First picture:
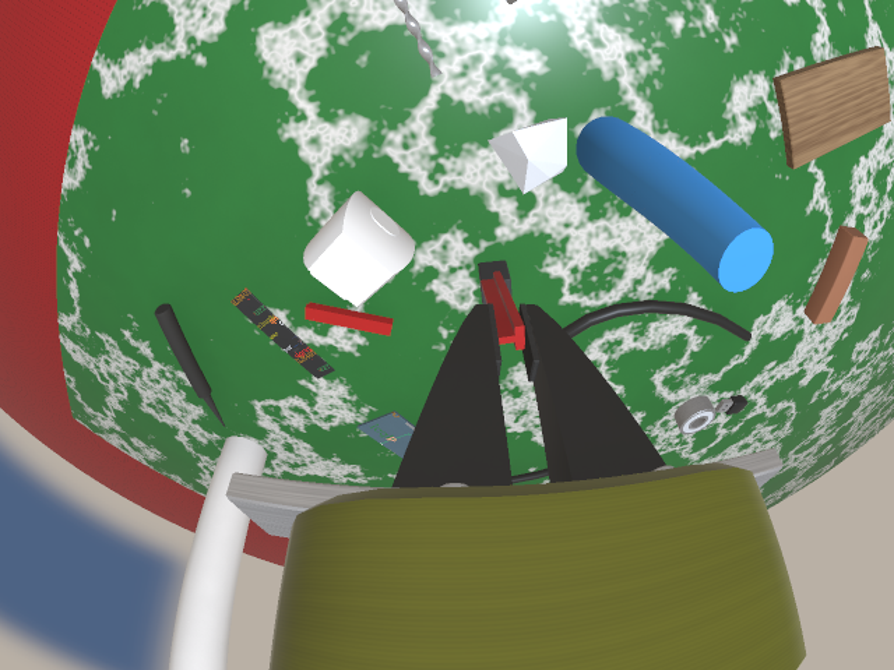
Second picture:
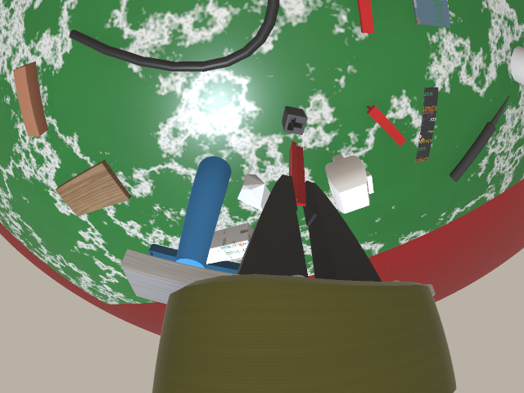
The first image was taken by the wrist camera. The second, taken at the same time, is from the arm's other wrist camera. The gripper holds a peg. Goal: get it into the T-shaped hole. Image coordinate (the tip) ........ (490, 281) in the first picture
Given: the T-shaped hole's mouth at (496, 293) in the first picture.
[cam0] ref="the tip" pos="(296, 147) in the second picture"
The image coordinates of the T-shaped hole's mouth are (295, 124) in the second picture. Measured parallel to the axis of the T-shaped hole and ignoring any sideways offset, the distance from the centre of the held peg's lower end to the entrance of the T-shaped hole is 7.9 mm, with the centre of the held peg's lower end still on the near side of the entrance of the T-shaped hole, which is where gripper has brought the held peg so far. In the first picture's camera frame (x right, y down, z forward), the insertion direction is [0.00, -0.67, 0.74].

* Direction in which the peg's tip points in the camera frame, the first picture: [-0.03, -0.50, 0.86]
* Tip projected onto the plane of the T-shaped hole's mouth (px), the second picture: (294, 141)
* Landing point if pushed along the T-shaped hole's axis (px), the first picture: (489, 270)
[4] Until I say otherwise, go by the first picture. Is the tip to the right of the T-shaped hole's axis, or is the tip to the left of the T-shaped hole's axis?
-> Left
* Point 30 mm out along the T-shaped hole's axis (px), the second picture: (303, 147)
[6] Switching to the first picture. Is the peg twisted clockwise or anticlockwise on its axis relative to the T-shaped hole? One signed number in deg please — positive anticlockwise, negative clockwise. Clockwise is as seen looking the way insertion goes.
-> 0
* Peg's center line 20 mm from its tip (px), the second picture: (297, 170)
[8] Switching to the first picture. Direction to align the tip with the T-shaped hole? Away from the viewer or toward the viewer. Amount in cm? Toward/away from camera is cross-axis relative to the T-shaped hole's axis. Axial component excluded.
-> 1.19 cm away
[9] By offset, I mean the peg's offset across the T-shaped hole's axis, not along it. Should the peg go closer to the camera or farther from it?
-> Farther
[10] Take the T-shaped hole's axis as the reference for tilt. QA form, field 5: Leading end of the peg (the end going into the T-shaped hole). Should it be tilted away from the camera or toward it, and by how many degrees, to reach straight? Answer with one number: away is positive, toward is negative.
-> -11°
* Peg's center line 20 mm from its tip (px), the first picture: (498, 303)
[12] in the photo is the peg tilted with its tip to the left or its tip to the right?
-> left
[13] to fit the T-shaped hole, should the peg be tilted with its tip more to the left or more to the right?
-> right
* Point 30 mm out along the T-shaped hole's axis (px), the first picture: (505, 342)
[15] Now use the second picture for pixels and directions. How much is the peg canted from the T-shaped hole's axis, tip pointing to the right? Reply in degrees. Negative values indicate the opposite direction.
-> 8
